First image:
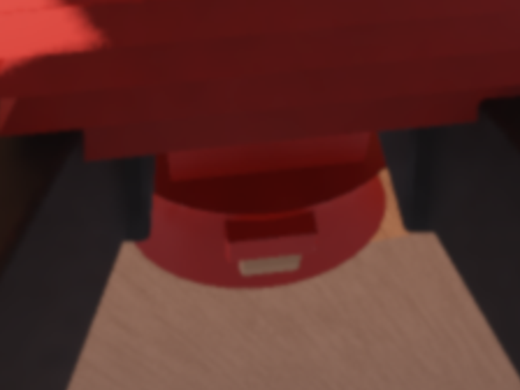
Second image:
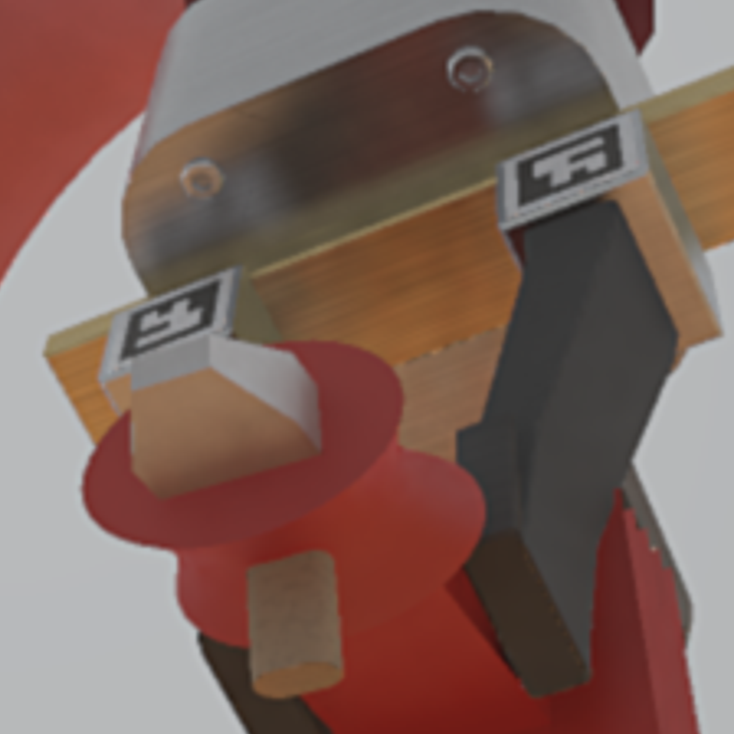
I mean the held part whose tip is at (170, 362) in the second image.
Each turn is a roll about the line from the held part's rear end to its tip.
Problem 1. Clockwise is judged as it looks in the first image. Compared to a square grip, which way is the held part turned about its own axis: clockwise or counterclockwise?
Counterclockwise
